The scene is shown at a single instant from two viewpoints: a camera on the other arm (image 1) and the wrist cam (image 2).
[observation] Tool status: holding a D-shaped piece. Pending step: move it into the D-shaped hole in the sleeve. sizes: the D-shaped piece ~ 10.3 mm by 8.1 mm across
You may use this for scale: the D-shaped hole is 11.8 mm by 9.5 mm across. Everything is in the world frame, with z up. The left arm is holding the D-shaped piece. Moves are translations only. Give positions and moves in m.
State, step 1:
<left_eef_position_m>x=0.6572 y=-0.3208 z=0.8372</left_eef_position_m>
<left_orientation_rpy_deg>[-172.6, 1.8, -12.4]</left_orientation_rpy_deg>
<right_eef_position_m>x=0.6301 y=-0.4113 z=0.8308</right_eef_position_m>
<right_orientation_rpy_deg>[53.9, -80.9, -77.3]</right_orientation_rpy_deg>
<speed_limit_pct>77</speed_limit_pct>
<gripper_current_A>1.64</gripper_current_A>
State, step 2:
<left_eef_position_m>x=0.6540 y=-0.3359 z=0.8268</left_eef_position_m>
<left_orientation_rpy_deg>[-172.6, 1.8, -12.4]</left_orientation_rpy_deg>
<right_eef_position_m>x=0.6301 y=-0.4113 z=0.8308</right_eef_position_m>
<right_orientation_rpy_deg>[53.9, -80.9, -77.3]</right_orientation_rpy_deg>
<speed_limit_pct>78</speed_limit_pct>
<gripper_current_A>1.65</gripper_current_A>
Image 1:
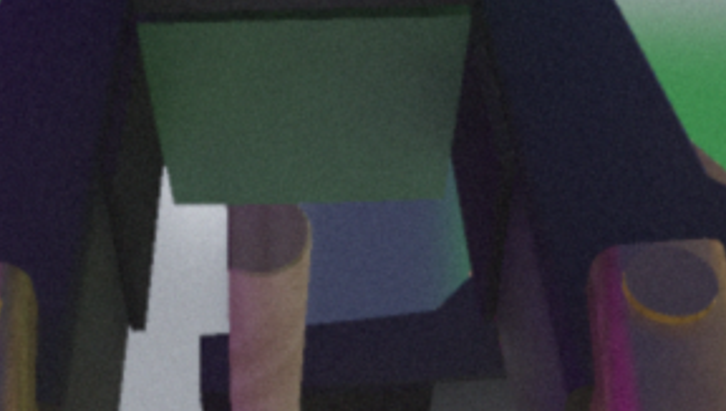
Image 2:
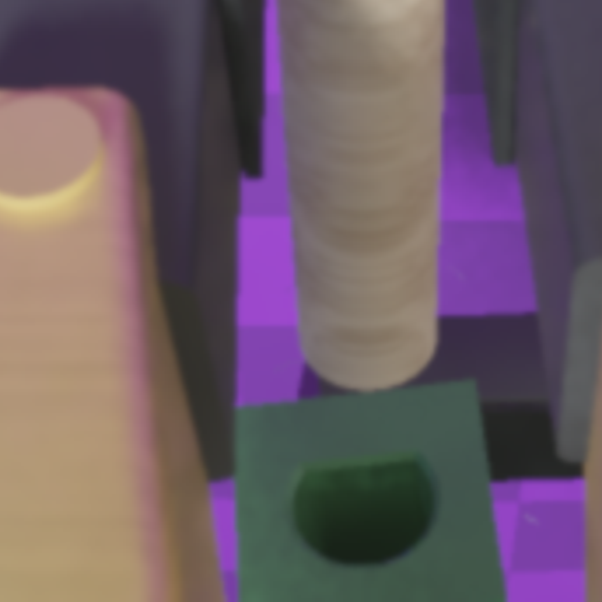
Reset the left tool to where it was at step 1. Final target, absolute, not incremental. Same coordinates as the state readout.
x=0.6572 y=-0.3208 z=0.8372
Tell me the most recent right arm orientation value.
[53.9, -80.9, -77.3]
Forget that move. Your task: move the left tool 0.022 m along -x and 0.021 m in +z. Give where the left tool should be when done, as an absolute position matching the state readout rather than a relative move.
x=0.6320 y=-0.3359 z=0.8478
